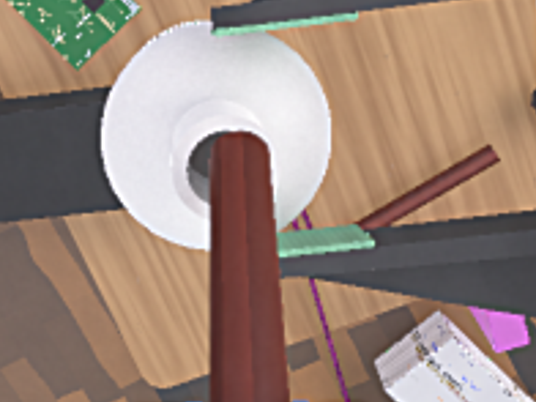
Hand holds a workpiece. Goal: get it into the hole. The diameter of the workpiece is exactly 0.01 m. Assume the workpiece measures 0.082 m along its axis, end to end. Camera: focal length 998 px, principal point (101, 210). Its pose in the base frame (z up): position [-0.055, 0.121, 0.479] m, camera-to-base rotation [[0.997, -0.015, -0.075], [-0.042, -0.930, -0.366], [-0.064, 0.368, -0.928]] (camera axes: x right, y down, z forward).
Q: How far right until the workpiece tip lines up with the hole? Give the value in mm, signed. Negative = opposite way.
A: -2

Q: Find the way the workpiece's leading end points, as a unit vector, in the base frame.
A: [0.04, 0.27, -0.96]

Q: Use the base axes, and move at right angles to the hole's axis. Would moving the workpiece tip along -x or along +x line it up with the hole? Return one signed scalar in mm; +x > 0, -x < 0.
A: -2

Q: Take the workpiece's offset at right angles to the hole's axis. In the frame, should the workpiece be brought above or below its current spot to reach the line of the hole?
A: Below

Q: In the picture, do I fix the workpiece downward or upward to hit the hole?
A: Fix it downward in the picture.

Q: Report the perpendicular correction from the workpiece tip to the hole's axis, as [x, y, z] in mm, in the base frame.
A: [-2.2, -2.7, 0.5]

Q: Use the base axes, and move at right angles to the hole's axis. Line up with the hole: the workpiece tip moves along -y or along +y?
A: -y

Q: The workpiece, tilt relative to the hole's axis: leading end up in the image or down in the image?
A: Up

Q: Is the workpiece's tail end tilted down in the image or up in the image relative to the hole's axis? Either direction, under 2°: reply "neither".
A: Down
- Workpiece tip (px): (239, 155)
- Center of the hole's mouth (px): (226, 169)
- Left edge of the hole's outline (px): (186, 169)
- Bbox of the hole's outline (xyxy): [186, 130, 265, 208]
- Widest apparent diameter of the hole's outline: 79 px
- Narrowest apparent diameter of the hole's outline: 77 px
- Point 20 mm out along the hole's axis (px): (233, 190)
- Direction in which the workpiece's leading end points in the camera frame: [0.09, -0.61, 0.79]
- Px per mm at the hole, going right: 5.9

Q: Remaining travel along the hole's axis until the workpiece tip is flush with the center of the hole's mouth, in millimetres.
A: Hard to tell from nearly end-on: about 0 to 12 mm. A look from the side would help.
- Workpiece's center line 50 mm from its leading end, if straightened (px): (267, 214)
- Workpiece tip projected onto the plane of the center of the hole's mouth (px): (239, 153)
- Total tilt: 26°
